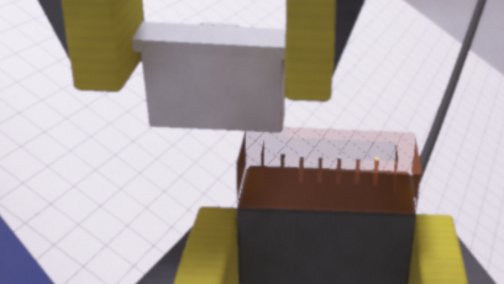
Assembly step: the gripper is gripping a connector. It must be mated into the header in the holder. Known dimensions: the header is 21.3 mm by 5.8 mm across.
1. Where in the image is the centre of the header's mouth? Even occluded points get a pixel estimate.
[330, 148]

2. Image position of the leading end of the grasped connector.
[218, 121]

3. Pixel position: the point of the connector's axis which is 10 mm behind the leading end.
[215, 67]

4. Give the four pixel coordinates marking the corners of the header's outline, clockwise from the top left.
[264, 136], [396, 141], [398, 161], [260, 155]

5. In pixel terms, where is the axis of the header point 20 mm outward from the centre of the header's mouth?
[336, 31]

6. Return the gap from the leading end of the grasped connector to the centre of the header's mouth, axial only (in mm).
1

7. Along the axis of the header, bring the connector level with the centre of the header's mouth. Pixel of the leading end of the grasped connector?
[218, 128]

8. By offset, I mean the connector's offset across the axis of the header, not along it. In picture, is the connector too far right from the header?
No

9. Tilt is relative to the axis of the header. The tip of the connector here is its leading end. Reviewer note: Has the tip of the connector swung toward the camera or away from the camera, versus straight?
The tip has swung 4.6° away from the camera.

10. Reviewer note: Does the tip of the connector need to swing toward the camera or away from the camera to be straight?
The tip needs to swing 4.6° toward the camera.

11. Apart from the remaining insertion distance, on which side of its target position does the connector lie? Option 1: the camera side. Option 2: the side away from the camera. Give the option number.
2
